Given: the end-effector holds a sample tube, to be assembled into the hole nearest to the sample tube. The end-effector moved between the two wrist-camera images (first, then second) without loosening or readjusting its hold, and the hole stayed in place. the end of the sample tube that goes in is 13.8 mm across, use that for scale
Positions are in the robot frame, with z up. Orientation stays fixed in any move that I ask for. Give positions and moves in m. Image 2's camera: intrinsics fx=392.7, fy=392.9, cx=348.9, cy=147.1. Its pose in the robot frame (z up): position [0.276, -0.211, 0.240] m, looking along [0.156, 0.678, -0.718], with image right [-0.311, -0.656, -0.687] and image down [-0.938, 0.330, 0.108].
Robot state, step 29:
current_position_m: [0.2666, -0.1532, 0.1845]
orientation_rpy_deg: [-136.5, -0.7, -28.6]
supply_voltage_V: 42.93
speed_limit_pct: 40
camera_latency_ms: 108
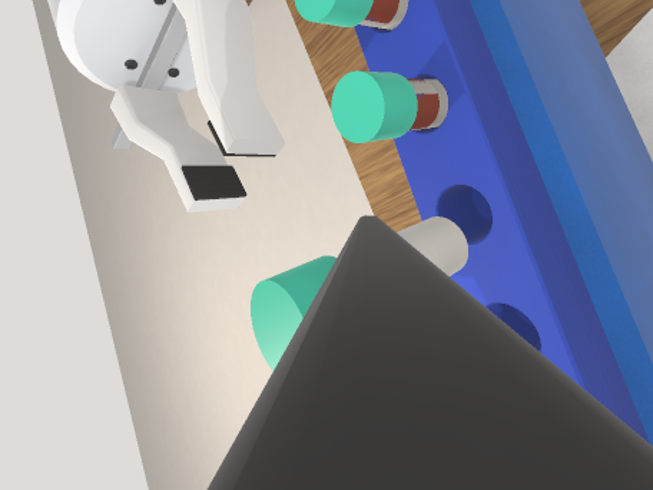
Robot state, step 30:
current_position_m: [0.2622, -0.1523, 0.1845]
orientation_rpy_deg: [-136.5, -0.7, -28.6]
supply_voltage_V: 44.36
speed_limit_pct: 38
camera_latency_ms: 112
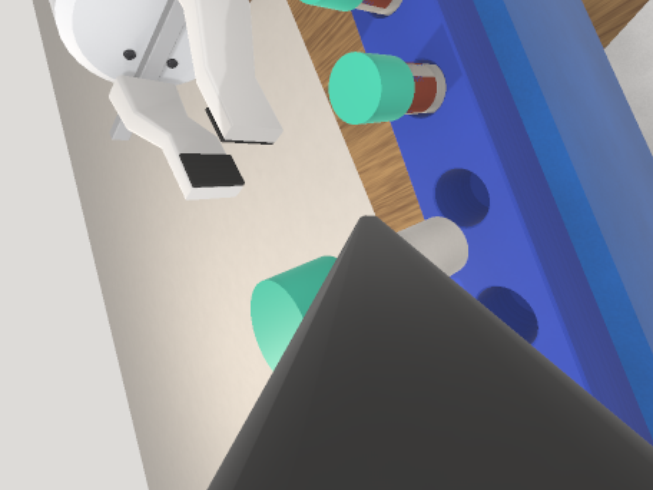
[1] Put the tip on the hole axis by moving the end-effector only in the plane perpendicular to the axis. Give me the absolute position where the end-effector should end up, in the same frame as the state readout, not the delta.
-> [0.2710, -0.1537, 0.1845]

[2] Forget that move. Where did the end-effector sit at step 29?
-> [0.2666, -0.1532, 0.1845]

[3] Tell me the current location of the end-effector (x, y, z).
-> [0.2622, -0.1523, 0.1845]
